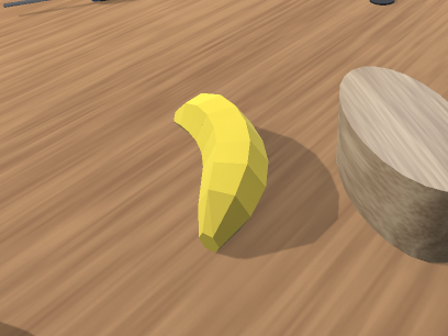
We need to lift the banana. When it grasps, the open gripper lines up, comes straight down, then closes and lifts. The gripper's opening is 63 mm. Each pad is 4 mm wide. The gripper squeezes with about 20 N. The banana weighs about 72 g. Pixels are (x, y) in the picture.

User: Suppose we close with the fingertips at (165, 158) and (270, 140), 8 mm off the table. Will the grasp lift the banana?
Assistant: Yes
